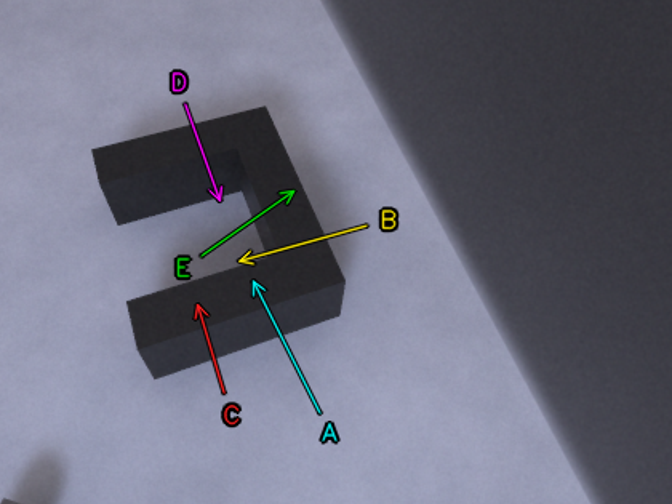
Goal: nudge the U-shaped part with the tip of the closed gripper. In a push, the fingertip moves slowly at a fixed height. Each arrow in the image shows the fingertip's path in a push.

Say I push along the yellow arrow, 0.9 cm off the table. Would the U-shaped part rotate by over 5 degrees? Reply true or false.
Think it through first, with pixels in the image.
The push goes from [366, 225] to [239, 261].
In the image, it goes mostly left.
The center of mass is at [232, 226]. Projected to the push's height, it's at [233, 235].
The push's line passes below the center of mass.
Pushing left, below the center of mass, turns it clockwise.
Answer: true
